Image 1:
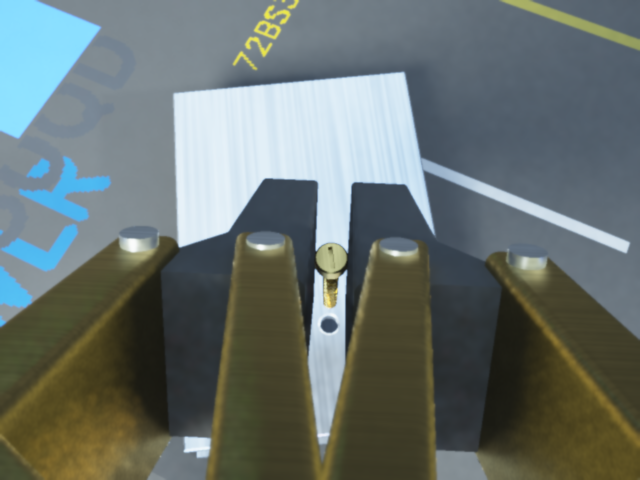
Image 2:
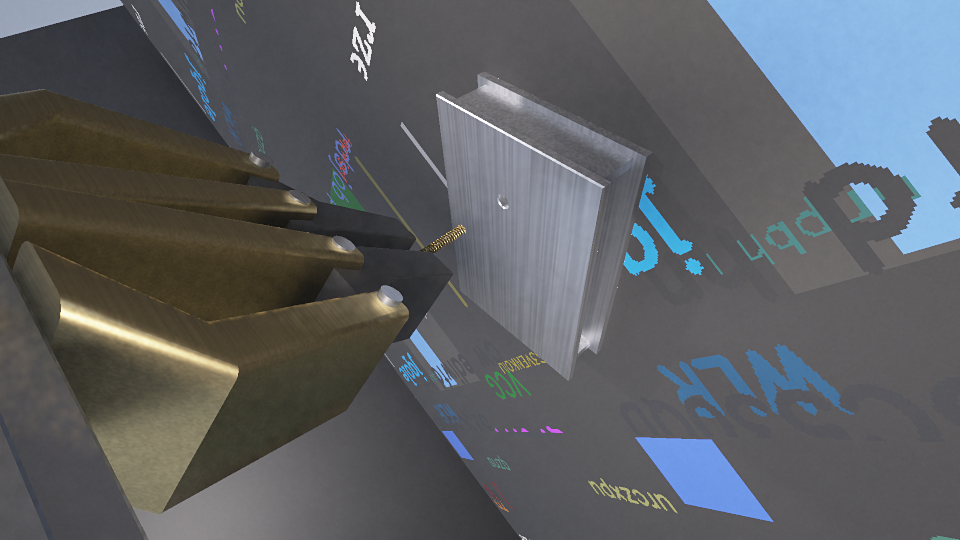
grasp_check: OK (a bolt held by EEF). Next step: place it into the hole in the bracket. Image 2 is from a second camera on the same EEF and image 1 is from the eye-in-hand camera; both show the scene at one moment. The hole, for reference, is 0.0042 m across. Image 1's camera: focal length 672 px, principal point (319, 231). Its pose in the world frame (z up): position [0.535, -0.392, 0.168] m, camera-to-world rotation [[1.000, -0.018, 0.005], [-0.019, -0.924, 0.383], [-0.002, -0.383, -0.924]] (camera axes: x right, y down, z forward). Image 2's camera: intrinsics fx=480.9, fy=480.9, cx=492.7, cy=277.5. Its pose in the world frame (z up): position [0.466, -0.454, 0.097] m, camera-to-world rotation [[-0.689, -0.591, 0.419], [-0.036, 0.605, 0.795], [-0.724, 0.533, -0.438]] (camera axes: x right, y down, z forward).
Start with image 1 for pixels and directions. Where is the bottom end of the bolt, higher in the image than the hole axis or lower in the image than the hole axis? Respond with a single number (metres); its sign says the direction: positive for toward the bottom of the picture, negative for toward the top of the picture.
-0.0004
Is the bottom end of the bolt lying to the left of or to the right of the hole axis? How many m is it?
0.0000 m
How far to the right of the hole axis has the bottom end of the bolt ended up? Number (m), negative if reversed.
0.0000
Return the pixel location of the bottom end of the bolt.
(329, 302)
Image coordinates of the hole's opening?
(329, 324)
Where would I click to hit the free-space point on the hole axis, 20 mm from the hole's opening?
(330, 298)
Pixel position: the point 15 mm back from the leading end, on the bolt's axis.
(330, 279)
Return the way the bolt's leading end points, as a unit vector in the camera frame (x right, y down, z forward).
[0.01, 0.38, 0.93]
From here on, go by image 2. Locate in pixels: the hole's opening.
(502, 201)
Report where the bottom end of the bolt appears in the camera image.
(463, 228)
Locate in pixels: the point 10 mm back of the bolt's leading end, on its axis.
(436, 246)
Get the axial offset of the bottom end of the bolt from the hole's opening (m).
0.0159
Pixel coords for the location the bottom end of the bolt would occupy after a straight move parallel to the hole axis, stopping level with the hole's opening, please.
(502, 202)
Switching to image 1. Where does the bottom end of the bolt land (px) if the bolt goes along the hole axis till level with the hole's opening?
(329, 322)
